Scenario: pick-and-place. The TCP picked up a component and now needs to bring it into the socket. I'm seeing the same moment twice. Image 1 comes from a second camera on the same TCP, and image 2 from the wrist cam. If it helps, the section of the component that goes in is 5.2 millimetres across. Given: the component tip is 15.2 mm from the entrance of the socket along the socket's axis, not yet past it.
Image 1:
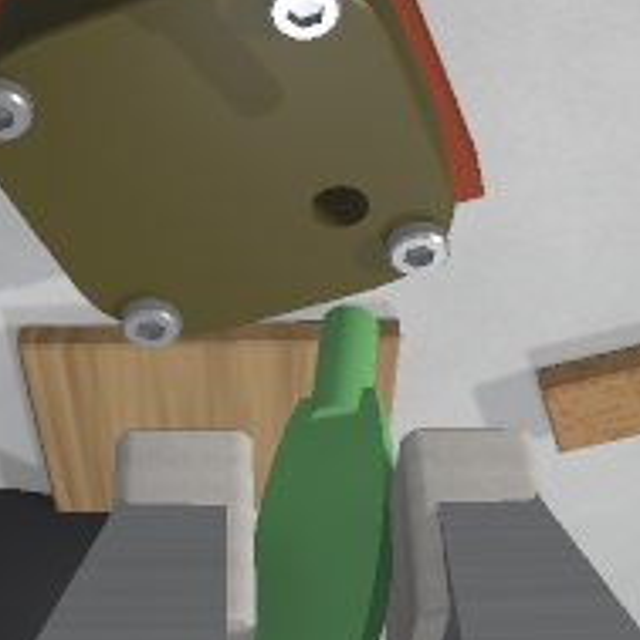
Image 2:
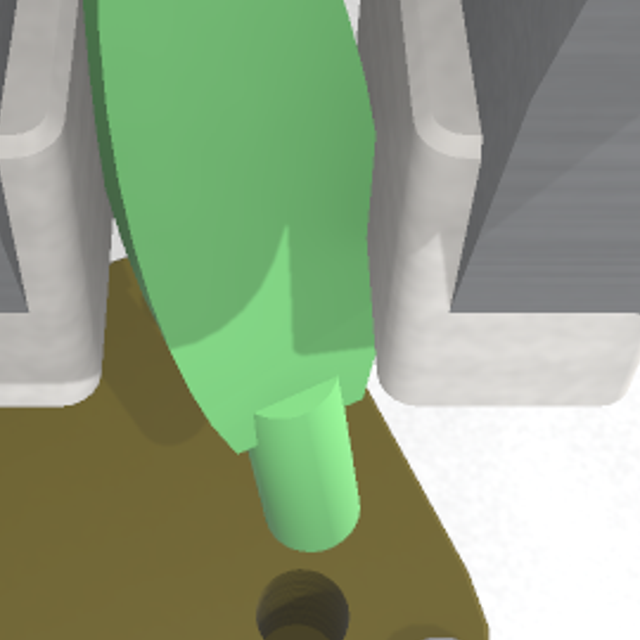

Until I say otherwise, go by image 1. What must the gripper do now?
Swing the component's tail end 8° right and 7° farther from the camera, pivoting on its tip. Then push it straight in.
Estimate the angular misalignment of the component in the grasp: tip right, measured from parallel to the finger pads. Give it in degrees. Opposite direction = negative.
8
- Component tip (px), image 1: [349, 324]
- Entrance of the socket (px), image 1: [339, 207]
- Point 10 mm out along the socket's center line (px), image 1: [346, 282]
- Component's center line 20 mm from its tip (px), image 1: [330, 493]
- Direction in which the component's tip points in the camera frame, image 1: [0.15, -0.66, 0.73]
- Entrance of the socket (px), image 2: [302, 614]
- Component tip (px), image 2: [312, 510]
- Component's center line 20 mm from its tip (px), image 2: [263, 275]
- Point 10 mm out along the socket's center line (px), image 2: [308, 549]
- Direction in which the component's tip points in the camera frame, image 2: [0.15, 0.70, 0.70]
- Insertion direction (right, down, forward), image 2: [0.00, 0.63, 0.78]
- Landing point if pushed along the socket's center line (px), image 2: [302, 614]
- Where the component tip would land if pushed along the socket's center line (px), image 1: [339, 207]
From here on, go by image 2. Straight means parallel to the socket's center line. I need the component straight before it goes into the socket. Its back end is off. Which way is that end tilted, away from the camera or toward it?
Away from the camera.
